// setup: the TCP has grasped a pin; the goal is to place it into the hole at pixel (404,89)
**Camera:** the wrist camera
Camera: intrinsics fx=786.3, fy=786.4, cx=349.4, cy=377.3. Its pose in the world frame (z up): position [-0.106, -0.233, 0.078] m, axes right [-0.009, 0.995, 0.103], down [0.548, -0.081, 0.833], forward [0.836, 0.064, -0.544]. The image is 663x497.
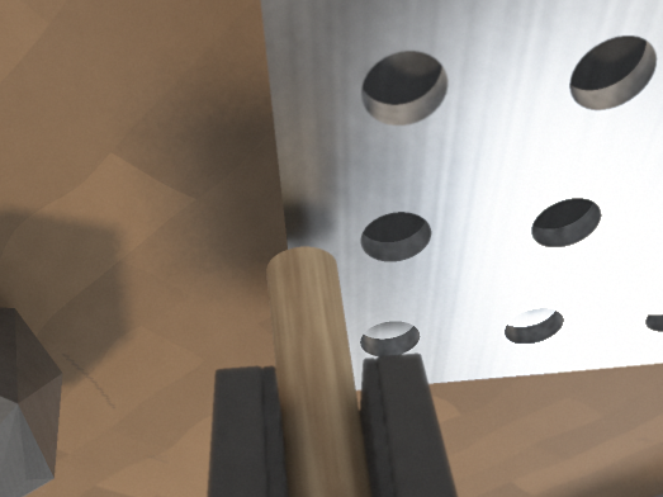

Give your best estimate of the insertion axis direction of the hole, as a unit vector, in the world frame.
[0.00, 0.00, -1.00]
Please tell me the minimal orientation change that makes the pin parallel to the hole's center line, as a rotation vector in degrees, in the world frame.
[2, -4, 0]
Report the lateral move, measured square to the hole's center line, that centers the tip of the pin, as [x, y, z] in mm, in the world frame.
[-22.0, 11.6, 0.0]
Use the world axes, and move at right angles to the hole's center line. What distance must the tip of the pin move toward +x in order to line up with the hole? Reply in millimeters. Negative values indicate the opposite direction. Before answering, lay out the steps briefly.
Move to the right ≈ 14.1 mm, along [-0.12, 0.99, 0.00]
Move away from the viewer ≈ -20.5 mm, along [0.99, 0.12, 0.00]
x: 14.1 × -0.12 + -20.5 × 0.99 = -22.0 mm
So: -22.0
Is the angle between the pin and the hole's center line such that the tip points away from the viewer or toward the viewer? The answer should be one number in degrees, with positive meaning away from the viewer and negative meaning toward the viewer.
-4
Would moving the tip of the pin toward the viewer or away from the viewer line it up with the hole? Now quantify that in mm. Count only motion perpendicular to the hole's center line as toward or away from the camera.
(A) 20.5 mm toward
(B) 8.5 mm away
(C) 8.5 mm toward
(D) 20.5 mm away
A
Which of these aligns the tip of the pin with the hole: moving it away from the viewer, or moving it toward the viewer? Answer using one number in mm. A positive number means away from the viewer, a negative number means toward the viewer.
-20.5
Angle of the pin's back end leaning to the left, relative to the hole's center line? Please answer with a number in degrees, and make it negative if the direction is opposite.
-1
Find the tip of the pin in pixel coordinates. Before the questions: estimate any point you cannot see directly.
(301, 269)
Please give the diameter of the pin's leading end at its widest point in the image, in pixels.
71
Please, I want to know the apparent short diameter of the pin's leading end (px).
43
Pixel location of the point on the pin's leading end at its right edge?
(336, 263)
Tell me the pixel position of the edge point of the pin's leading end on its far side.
(307, 289)
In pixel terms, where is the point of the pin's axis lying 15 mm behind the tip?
(315, 376)
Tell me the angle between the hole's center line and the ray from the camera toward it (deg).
38
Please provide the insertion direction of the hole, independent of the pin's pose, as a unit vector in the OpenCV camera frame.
[-0.10, -0.83, 0.54]
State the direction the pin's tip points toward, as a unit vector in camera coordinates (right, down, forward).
[-0.13, -0.87, 0.48]
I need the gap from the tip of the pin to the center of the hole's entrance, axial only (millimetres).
3.7
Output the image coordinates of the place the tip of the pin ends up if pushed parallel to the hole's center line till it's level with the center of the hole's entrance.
(299, 246)
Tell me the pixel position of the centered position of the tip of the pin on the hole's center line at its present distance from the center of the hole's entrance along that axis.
(409, 113)
